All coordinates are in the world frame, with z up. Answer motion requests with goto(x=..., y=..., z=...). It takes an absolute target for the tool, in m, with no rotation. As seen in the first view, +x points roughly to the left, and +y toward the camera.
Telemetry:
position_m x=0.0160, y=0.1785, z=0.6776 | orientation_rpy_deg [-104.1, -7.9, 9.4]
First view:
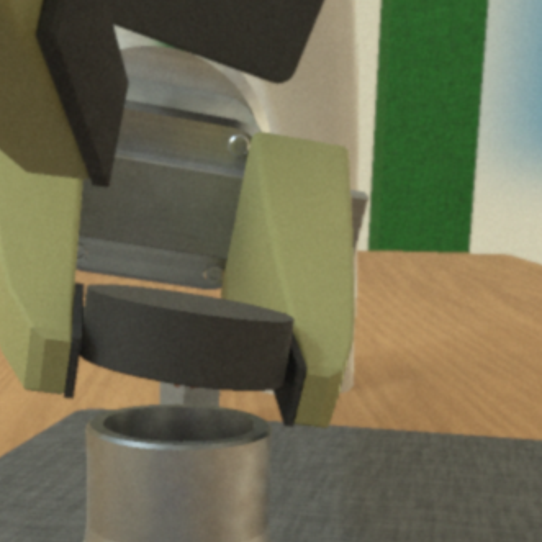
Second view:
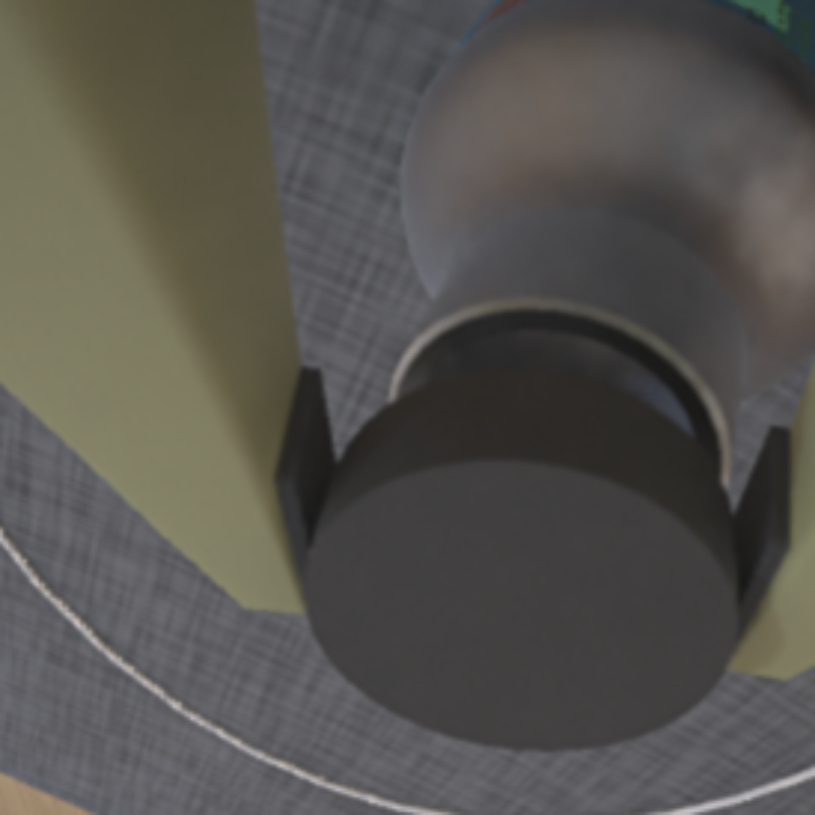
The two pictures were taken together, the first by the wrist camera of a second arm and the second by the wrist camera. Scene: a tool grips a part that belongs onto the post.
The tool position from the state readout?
x=0.0160, y=0.1785, z=0.6776
